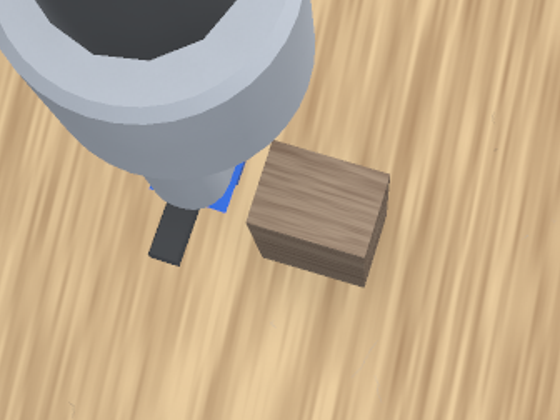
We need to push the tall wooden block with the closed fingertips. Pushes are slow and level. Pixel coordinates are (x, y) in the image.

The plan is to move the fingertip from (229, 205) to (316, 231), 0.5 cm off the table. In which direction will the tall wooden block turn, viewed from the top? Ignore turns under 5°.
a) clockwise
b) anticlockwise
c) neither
c
